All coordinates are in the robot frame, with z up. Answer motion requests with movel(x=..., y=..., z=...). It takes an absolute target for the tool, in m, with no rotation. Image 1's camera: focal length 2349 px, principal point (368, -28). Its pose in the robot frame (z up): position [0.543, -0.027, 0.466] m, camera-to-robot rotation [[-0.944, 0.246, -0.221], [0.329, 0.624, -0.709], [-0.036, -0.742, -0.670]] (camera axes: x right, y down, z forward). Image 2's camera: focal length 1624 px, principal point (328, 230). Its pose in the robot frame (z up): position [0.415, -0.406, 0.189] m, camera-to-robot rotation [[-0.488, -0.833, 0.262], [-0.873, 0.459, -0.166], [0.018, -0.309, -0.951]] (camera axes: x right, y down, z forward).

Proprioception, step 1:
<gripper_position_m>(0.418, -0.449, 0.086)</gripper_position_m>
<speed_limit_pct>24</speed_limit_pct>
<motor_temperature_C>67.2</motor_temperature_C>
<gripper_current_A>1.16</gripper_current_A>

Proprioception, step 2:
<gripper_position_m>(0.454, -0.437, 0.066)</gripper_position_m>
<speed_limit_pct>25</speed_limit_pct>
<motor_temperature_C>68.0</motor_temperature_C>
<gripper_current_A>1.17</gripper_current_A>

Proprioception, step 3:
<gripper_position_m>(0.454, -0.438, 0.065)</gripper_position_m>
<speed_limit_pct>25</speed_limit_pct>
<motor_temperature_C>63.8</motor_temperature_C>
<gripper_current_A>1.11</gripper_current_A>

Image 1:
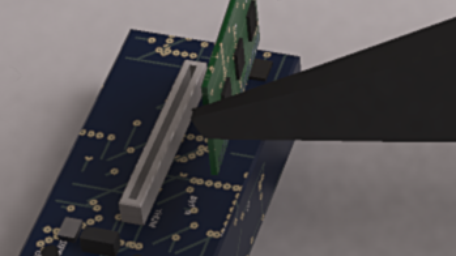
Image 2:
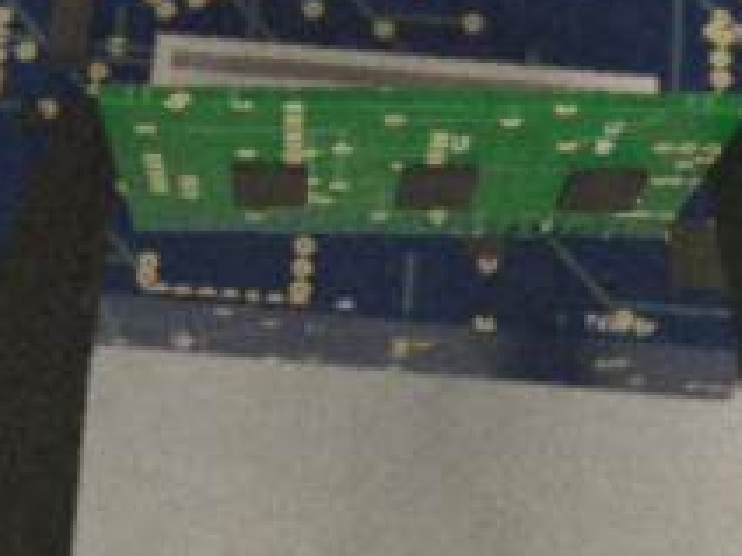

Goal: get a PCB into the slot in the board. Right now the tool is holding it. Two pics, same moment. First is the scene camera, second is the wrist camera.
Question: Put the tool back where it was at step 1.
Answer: movel(x=0.418, y=-0.449, z=0.086)
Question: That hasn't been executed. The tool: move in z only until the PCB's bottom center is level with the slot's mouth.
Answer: movel(x=0.454, y=-0.438, z=0.051)
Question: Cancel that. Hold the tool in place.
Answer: movel(x=0.454, y=-0.438, z=0.065)
